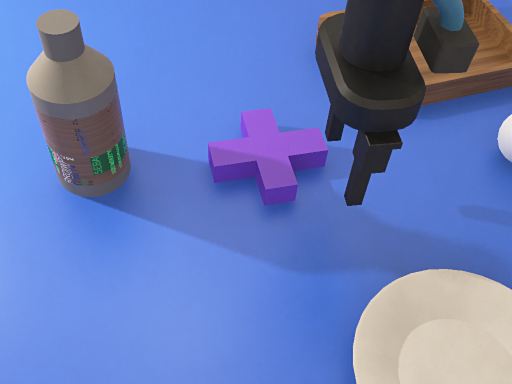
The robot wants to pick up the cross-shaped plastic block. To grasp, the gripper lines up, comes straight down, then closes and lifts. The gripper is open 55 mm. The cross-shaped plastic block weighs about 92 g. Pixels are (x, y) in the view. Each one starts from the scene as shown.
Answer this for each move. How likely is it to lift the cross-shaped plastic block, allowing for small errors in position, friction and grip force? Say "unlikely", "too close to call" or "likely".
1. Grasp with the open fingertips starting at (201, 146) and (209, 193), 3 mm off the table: too close to call
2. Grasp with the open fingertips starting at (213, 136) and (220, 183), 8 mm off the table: likely
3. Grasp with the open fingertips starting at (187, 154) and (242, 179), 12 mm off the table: unlikely
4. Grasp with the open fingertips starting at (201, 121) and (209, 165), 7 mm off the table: unlikely
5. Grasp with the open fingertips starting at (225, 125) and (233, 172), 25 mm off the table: unlikely
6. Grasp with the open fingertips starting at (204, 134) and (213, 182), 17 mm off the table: likely
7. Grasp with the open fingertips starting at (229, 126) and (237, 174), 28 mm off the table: unlikely
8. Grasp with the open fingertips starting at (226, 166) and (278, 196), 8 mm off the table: unlikely
